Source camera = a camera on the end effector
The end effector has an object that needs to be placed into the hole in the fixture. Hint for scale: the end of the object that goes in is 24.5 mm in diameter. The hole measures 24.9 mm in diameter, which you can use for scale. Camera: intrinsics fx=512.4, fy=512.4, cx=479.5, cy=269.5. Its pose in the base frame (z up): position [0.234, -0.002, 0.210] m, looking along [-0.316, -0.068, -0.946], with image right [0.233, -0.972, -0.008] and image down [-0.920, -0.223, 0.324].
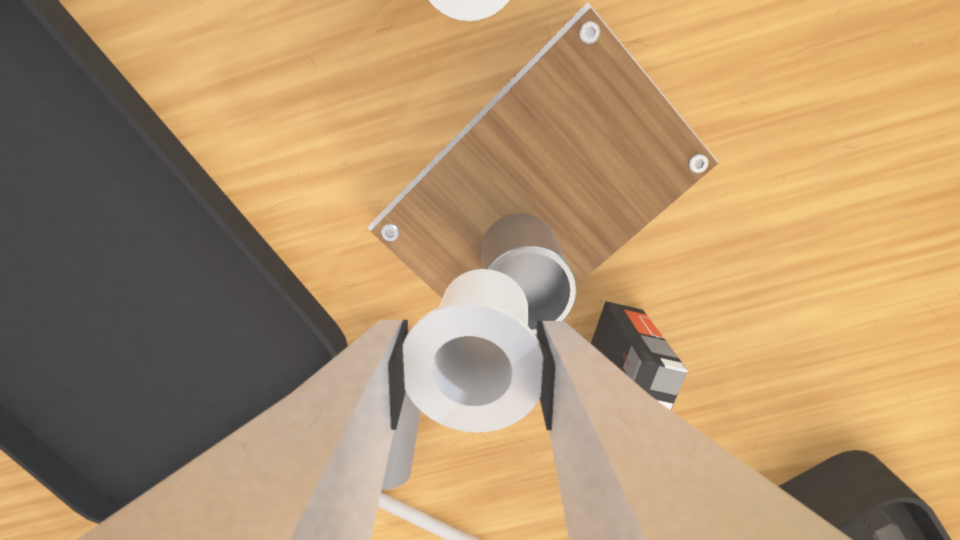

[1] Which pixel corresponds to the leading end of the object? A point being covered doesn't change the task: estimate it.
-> (484, 309)

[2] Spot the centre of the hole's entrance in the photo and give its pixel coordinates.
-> (528, 292)

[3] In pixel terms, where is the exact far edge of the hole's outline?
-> (532, 329)

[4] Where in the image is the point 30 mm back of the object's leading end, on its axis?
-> (472, 366)

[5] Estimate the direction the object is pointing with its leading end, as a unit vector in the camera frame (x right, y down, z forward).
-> [0.10, -0.36, 0.93]

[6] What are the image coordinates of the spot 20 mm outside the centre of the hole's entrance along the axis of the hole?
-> (535, 320)

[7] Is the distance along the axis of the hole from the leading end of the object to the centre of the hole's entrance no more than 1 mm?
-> No

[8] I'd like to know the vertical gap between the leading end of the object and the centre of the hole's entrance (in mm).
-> 10 mm

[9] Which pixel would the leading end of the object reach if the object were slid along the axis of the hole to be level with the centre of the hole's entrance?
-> (484, 295)

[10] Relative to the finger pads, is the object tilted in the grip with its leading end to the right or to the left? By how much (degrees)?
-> Right, 6°

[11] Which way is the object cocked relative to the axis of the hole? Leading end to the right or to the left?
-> Right

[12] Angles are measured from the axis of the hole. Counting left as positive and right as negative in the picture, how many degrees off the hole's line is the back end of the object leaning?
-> 6°

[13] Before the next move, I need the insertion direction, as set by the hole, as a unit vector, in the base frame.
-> [0.00, 0.00, -1.00]

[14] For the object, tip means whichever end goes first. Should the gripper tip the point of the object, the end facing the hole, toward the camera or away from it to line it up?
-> Away from it

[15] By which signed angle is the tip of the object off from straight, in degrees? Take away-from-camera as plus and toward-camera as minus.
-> -2°

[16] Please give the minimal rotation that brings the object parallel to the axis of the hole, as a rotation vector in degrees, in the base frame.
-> [5, 4, 0]

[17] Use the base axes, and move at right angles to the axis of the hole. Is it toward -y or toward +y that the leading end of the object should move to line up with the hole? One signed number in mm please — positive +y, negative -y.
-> -13

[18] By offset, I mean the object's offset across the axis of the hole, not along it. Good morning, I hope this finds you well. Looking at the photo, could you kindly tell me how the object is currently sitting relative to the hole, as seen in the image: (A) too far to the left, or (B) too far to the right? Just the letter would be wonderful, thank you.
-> A

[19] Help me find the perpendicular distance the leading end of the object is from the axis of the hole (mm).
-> 13 mm
